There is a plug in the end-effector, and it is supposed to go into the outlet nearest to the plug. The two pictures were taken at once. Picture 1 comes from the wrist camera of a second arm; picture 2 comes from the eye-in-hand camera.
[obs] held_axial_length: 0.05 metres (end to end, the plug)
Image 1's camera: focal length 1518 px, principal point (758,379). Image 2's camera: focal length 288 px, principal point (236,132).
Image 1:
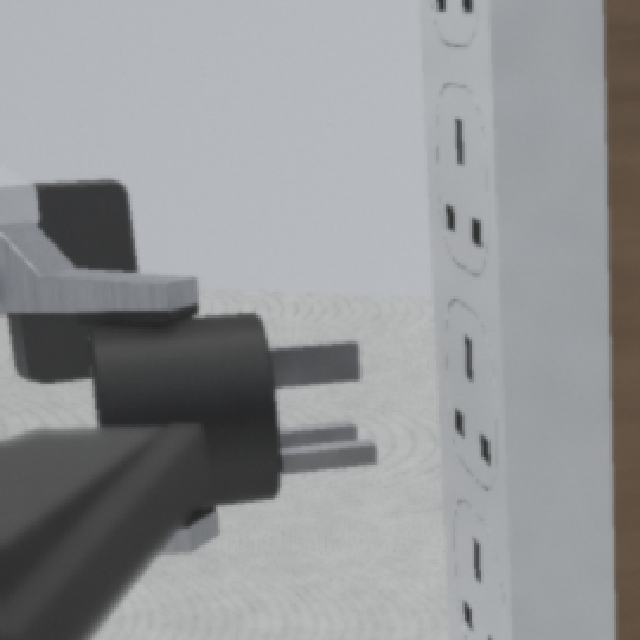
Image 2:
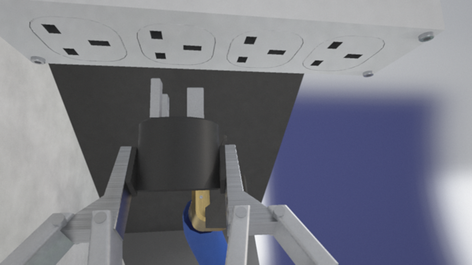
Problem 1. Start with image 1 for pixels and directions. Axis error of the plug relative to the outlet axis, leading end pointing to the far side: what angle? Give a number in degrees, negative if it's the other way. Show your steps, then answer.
If it were straight, the plug would be seen about 81° from end-on
It's seen about 81° from end-on
Its rear end leans 81 - 81 = 0°
=> 0

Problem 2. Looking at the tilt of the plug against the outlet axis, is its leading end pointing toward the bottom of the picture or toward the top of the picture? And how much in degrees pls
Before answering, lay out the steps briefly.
Leading end at (361,395)
50 mm back along its center line: (98,422)
If it were straight, that would be at (98,422)
The difference has a component of 0.0 px toward the top of the picture
At about 5.19 px/mm, that's 0.0 / 5.19 = 0.0 mm
Its rear end leans asin(0.0 / 50) = 0° that way
=> 0 degrees

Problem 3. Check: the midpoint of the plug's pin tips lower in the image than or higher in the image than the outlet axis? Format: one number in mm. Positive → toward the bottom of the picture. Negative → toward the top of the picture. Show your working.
Leading end at (361,395), outlet at (470,392)
Gap along the axis ≈ 22.4 mm
Pushed straight in, it lands at (469,385)
Its miss has a component of 7.8 px toward the top of the picture
Scale that way ≈ 4.72 px/mm
Offset = 7.8 / 4.72 = 1.7 mm
=> -1.7

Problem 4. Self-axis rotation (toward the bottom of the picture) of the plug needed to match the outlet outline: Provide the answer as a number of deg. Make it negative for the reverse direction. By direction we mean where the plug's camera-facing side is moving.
+5
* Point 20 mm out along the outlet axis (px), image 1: (374,402)
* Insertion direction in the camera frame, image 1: [0.91, -0.10, 0.41]
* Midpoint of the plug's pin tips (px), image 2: (180,88)
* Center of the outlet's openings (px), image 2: (177,47)
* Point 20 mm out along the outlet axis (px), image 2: (177,84)
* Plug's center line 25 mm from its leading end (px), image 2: (179,137)
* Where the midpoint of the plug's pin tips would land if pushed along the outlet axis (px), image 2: (180,47)
